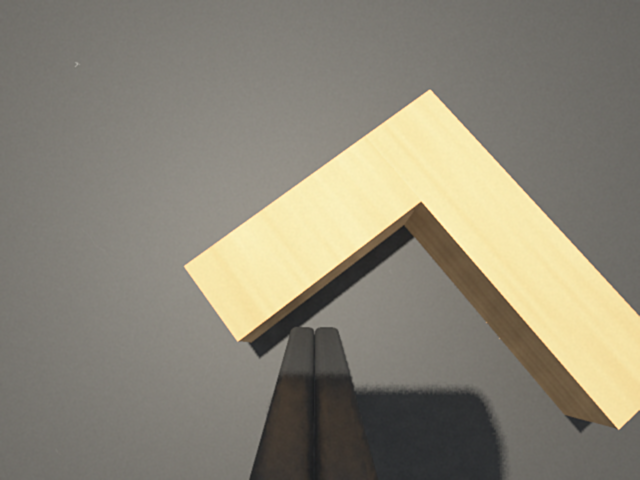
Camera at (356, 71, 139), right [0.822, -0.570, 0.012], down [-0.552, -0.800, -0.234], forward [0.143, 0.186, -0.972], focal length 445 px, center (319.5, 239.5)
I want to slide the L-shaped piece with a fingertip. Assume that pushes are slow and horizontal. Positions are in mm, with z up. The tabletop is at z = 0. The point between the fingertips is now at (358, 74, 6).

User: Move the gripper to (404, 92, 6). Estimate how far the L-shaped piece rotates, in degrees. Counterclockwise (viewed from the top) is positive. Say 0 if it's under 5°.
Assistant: -16

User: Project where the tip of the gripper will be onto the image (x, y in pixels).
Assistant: (400, 200)

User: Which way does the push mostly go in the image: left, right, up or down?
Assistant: up

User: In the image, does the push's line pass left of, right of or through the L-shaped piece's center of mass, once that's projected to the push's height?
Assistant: Left of it

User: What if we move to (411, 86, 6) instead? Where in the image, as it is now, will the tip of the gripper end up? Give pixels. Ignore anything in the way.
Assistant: (429, 203)

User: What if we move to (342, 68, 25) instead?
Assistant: (271, 391)

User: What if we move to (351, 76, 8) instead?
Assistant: (290, 344)

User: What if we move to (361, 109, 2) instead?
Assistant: (258, 238)
